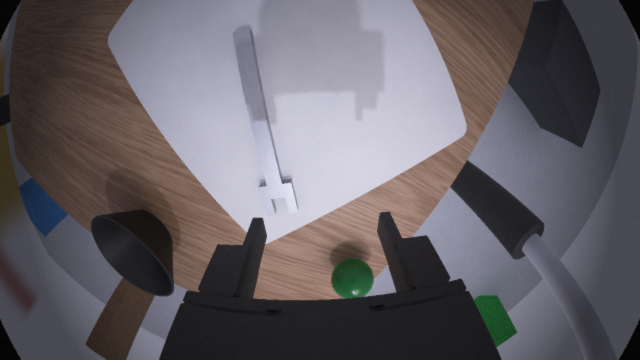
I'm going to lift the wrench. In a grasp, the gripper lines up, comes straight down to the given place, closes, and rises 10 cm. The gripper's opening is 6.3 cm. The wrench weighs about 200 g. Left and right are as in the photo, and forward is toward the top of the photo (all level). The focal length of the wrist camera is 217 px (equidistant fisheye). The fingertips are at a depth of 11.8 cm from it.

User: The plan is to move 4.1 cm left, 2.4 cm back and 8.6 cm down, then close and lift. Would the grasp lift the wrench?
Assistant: Yes.

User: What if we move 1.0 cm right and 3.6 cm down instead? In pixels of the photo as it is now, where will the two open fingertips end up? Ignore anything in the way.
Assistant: (289, 193) and (378, 189)

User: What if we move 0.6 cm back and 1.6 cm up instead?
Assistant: (262, 253) and (382, 248)

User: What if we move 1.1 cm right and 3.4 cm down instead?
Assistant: (291, 194) and (381, 190)

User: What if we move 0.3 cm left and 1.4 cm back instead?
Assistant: (264, 243) and (369, 239)

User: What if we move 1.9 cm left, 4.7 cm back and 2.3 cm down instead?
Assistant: (256, 252) and (336, 251)

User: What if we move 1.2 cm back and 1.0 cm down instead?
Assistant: (271, 231) and (371, 227)

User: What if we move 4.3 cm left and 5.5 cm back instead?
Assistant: (222, 279) and (304, 282)
